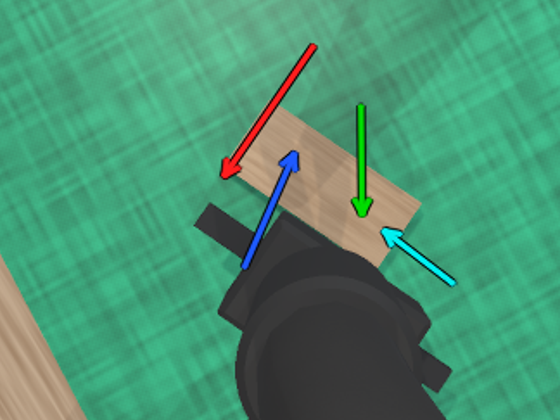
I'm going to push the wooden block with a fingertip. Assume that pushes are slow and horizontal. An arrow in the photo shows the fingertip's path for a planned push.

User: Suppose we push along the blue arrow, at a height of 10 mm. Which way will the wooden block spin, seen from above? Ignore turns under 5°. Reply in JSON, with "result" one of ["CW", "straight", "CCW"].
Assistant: {"result": "CW"}

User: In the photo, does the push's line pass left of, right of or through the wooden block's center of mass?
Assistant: Left of it

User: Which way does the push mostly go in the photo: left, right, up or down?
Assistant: up

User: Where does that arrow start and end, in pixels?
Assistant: From (244, 266) to (294, 154)
